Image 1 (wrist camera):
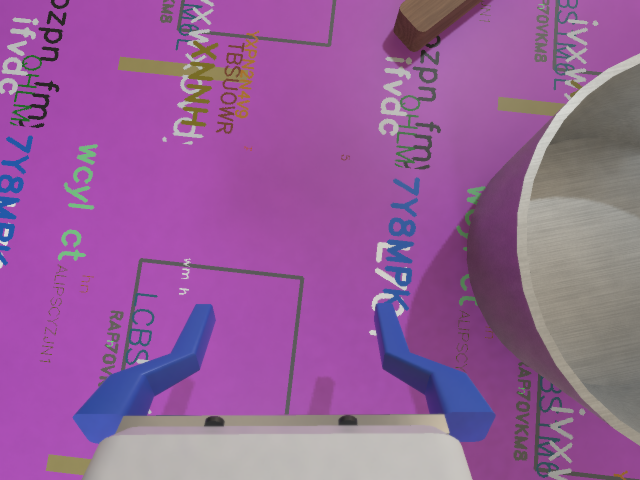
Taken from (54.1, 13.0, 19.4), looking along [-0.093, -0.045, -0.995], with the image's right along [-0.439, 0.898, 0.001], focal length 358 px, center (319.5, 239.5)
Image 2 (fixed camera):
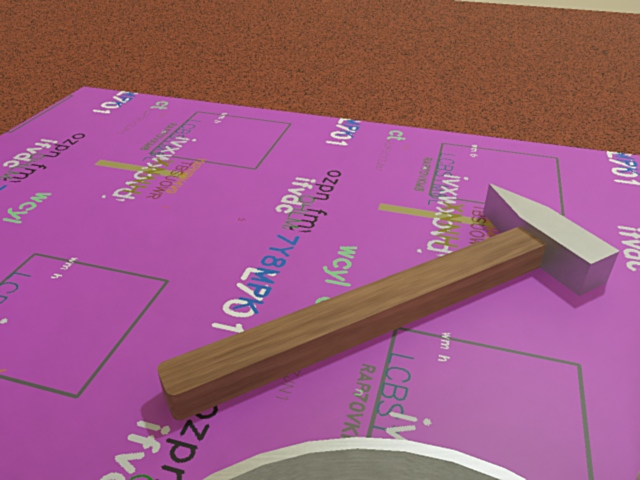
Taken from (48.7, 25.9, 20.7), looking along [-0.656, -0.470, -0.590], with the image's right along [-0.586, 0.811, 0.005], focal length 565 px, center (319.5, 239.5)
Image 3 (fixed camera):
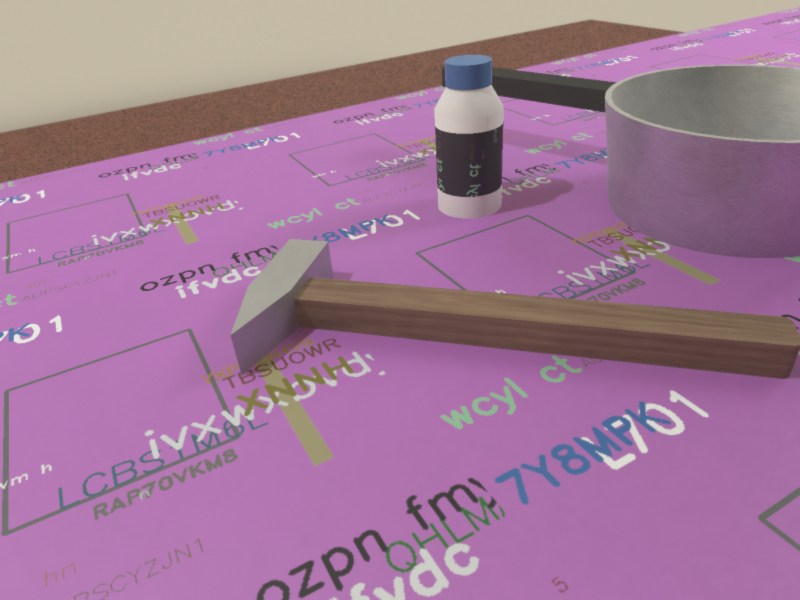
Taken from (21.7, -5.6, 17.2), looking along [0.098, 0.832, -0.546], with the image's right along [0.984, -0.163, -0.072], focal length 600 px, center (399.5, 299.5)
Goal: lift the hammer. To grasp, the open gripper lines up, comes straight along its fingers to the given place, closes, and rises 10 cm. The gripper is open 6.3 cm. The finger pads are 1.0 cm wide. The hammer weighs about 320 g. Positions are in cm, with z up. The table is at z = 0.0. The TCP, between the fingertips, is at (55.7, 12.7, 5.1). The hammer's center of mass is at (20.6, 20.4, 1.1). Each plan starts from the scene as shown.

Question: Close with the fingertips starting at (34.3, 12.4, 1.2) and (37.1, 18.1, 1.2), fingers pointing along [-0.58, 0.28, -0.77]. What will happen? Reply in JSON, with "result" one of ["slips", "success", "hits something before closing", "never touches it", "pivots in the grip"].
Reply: {"result": "pivots in the grip"}

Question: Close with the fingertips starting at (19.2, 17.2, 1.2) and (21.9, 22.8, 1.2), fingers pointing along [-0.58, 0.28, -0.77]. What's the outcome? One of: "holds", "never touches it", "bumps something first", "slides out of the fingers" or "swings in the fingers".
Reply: holds

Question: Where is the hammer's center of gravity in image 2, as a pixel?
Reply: (527, 248)
